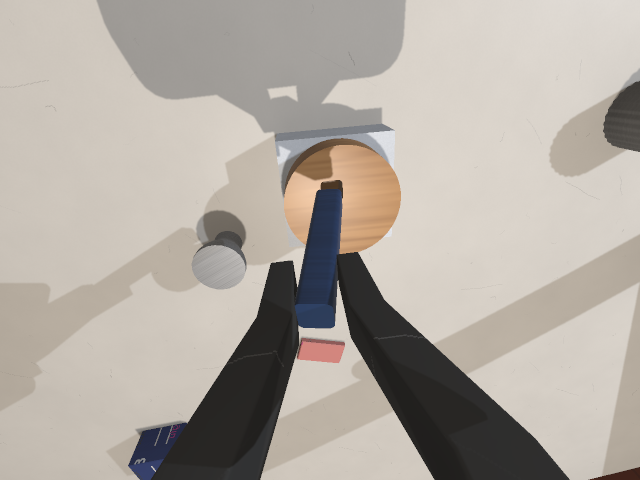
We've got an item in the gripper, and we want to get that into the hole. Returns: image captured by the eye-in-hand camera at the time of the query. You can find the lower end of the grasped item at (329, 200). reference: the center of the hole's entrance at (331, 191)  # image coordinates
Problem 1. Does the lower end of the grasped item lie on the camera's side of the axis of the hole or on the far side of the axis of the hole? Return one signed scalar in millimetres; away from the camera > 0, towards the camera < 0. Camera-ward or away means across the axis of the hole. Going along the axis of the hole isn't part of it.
-5
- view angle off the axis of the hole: 20 degrees

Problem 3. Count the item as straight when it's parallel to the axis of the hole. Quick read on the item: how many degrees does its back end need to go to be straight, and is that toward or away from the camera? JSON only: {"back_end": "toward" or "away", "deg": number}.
{"back_end": "toward", "deg": 8}

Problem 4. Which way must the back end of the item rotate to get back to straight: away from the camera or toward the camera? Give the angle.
Toward the camera, 8°

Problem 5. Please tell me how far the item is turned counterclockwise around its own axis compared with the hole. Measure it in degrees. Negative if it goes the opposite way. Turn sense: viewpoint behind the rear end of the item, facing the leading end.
+1
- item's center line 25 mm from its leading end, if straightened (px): (337, 225)
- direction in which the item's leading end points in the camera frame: [0.10, -0.61, 0.79]
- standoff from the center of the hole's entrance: 23 mm

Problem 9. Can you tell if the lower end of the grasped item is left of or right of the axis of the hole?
left
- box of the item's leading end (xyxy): [315, 188, 342, 210]
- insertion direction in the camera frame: [-0.07, -0.44, 0.90]

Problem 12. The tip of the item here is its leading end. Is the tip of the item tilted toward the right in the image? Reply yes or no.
yes

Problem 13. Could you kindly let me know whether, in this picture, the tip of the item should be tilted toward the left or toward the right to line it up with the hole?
The tip should be tilted toward the left.
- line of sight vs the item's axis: 33 degrees
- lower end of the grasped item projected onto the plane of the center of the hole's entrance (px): (324, 183)
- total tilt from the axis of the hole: 15 degrees
